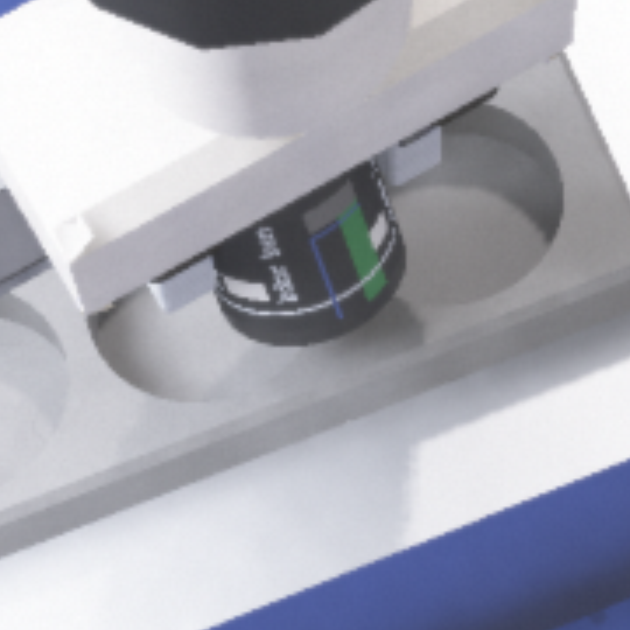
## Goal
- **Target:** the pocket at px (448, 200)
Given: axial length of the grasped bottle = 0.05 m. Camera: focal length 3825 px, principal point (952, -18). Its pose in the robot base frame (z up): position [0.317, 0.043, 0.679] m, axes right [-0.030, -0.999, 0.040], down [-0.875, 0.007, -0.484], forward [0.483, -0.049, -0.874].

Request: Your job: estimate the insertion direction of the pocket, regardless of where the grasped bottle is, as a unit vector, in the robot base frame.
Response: [0.00, 0.00, -1.00]

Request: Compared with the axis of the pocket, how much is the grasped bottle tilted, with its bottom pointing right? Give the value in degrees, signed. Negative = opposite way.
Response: 5

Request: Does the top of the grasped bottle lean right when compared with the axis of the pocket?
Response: no

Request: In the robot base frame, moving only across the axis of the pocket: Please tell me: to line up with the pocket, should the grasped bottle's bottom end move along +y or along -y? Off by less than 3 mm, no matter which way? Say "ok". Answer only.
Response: -y

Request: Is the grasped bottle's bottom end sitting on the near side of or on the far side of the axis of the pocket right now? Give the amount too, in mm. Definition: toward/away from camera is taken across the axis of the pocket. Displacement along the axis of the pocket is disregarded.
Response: 13.6 mm to the near side

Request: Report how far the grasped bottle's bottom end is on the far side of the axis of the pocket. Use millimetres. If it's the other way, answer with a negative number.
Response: -13.6

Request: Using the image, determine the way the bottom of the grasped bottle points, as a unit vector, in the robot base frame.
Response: [-0.31, -0.17, -0.94]

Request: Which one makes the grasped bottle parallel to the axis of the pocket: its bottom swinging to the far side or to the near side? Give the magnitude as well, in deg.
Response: 20 degrees to the far side

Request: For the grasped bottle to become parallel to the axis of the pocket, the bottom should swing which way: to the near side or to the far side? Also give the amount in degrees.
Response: 20 degrees to the far side

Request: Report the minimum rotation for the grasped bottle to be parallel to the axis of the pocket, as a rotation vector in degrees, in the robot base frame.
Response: [10, -18, 0]

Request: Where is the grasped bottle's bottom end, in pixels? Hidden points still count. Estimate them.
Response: (315, 282)

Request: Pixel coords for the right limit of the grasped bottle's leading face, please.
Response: (396, 258)

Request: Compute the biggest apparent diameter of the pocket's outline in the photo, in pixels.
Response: 231

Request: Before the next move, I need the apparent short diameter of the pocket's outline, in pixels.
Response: 204

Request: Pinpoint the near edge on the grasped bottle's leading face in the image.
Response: (323, 341)

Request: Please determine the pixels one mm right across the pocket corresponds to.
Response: 5.9

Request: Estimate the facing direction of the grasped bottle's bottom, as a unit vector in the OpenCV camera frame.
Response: [0.14, 0.72, 0.68]

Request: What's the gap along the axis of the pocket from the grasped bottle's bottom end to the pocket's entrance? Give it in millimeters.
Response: 8.3 mm

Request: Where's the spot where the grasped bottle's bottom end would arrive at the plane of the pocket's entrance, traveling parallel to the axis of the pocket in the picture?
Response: (320, 302)

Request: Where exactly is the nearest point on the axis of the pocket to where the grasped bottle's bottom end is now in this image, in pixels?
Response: (445, 179)
